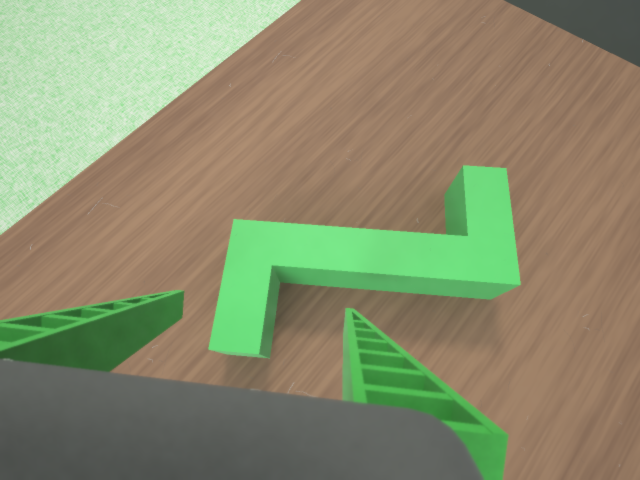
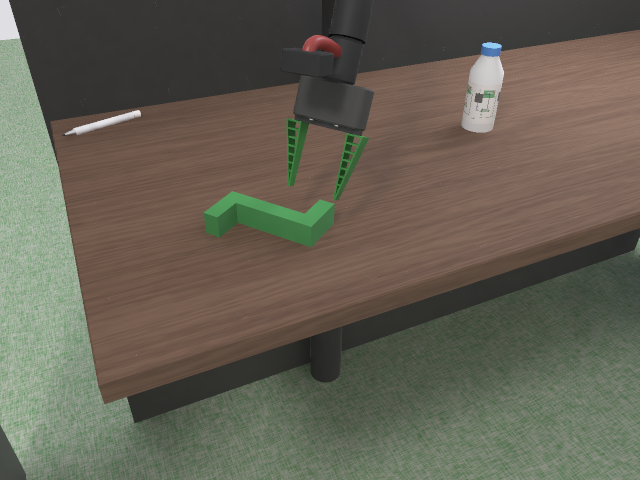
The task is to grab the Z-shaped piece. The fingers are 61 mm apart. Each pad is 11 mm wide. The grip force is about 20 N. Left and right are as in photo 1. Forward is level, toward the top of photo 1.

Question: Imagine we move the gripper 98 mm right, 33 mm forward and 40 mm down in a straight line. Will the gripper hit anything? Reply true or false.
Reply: true
